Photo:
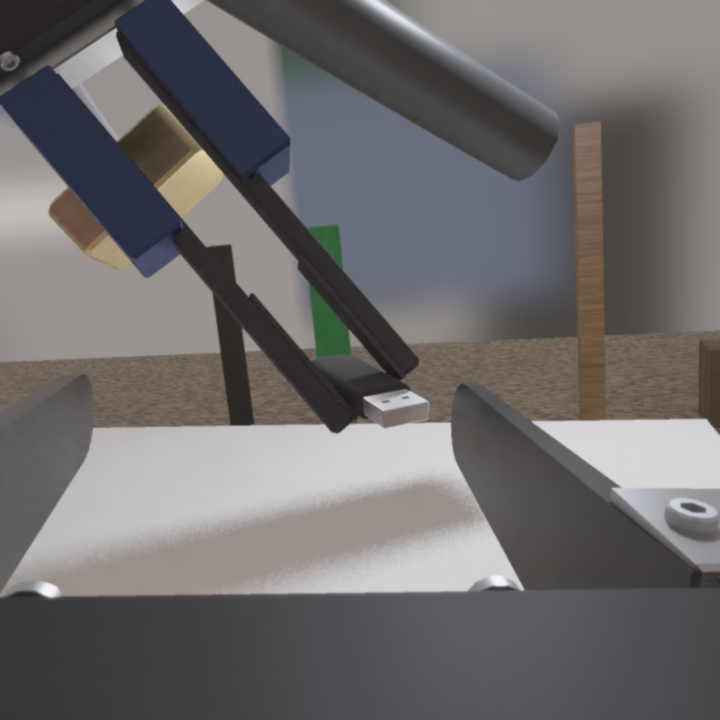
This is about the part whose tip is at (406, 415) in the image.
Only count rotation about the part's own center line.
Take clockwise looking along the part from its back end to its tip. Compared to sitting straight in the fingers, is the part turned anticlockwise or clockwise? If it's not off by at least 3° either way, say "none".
anticlockwise
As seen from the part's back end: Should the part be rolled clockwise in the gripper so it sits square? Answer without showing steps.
yes
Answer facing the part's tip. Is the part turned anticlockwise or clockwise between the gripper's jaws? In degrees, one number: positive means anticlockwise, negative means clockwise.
-31
